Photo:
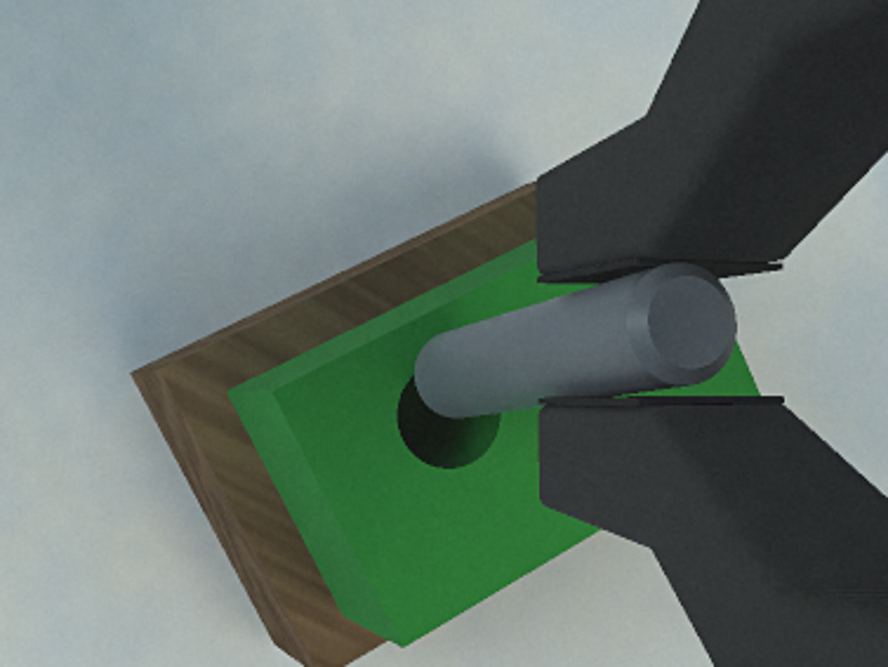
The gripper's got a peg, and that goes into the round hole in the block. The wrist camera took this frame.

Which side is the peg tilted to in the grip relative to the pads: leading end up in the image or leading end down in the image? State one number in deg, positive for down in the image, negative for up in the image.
+4
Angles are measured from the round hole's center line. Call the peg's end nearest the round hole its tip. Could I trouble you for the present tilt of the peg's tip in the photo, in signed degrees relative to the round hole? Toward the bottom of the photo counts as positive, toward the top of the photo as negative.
+4°
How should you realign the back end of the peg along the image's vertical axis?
Tilt it down
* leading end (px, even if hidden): (453, 375)
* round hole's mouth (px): (449, 414)
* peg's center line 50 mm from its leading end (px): (633, 335)
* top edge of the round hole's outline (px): (449, 360)
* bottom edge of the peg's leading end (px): (453, 407)
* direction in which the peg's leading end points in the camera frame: [-0.44, 0.06, 0.89]
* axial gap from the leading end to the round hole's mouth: 1.6 mm
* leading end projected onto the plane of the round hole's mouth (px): (448, 375)
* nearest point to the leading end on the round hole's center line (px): (453, 415)
